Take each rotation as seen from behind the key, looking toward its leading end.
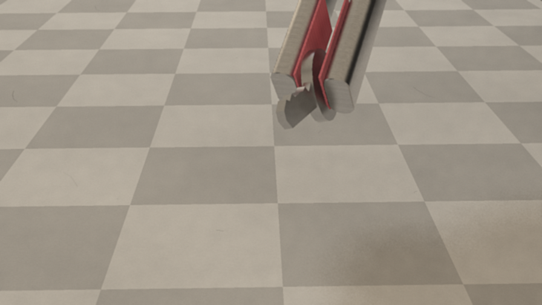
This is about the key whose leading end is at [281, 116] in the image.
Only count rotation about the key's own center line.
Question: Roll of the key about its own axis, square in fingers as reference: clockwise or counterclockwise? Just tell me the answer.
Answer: clockwise
